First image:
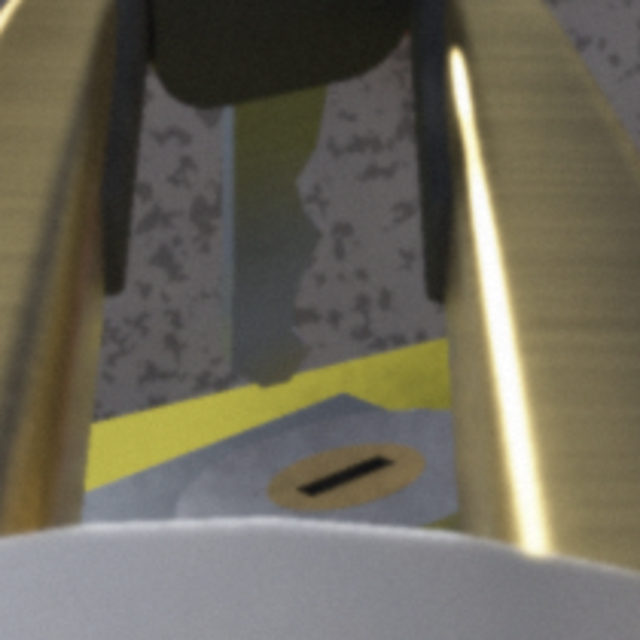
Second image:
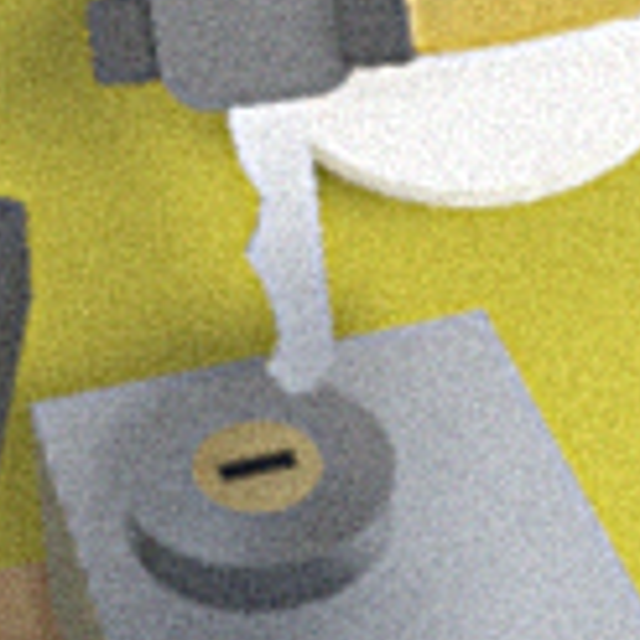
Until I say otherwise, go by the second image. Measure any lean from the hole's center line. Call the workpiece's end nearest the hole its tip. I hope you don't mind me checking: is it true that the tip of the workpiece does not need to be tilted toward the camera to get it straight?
Yes
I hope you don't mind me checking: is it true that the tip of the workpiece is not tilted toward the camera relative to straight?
No
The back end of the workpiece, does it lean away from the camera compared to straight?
Yes
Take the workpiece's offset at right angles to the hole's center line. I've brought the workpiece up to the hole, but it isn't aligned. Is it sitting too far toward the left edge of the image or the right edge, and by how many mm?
The right edge, 4.7 mm
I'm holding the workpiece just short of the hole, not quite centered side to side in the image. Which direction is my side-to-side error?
Rightward.
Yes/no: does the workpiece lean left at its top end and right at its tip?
yes
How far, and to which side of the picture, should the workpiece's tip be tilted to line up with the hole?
5° to the left
